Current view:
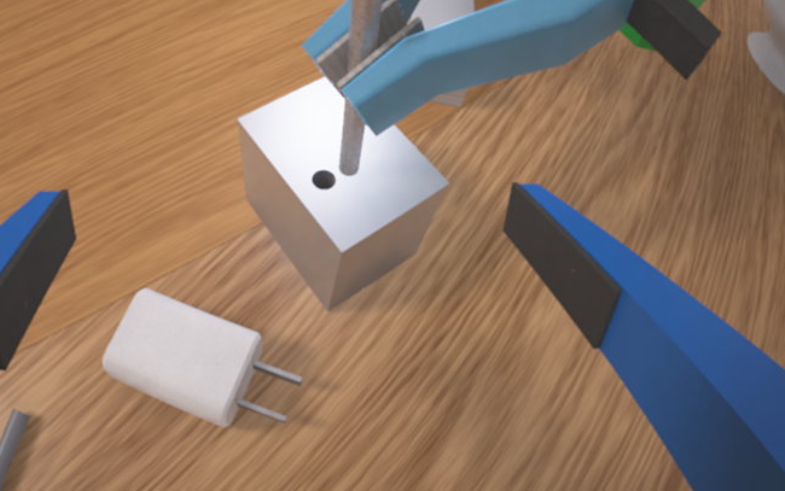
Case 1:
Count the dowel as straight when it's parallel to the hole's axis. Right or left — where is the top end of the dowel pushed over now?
It is pushed over to the left.
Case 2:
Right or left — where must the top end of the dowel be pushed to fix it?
It must be pushed to the right.
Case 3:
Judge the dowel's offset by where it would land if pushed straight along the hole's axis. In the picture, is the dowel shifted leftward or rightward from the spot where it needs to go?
It's shifted rightward.
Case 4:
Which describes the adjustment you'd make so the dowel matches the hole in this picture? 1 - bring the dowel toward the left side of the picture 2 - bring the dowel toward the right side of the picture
1
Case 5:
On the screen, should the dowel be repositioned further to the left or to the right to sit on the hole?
It should be repositioned further to the left.
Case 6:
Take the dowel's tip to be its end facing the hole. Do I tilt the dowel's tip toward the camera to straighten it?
Yes.
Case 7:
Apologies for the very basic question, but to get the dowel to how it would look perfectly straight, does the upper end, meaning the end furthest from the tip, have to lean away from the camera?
Yes
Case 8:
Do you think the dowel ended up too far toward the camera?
No
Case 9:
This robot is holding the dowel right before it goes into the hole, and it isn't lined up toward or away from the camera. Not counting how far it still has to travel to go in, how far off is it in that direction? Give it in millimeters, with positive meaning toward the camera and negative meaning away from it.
-5 mm
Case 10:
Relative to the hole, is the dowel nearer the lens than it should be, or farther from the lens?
Farther
